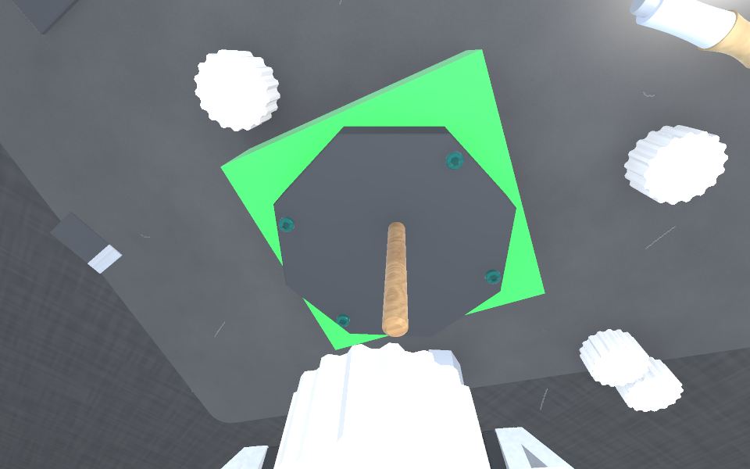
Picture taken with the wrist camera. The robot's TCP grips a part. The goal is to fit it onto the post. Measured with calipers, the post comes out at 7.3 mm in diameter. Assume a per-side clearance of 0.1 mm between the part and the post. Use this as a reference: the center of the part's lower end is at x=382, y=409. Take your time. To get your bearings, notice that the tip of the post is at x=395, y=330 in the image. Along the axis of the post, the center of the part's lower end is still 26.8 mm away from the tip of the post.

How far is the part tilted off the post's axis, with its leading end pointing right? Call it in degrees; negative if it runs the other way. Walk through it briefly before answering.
Leading end at x=382, y=409
10 mm back along its center line: x=381, y=461
If it were straight, that would be at x=379, y=461
The difference has a component of 2.5 px right
At about 5.77 px/mm, that's 2.5 / 5.77 = 0.4 mm
Its tail end leans asin(0.4 / 10) = 2° that way, so its leading end points left
Answer: -2
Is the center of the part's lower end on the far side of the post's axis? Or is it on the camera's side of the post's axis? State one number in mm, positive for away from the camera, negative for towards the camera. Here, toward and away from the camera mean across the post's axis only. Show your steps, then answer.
Leading end at x=382, y=409, post at x=395, y=330
Gap along the axis ≈ 26.8 mm
Pushed straight on, it lands at x=386, y=317
Its miss has a component of 12.0 px towards the camera
Scale that way ≈ 2.83 px/mm
Offset = 12.0 / 2.83 = 4.2 mm
Answer: -4.2
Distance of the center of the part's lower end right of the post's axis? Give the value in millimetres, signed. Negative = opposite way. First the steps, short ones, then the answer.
Leading end at x=382, y=409, post at x=395, y=330
Gap along the axis ≈ 26.8 mm
Pushed straight on, it lands at x=386, y=317
Its miss has a component of 8.9 px left
Scale that way ≈ 3.7 px/mm
Offset = 8.9 / 3.7 = 2.4 mm
Answer: -2.4
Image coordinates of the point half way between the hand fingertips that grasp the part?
x=380, y=446
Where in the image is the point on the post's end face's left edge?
x=386, y=329
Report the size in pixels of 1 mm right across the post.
3.7
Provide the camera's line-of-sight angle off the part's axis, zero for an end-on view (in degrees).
54
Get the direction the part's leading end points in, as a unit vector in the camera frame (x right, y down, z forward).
[0.02, -0.45, 0.89]
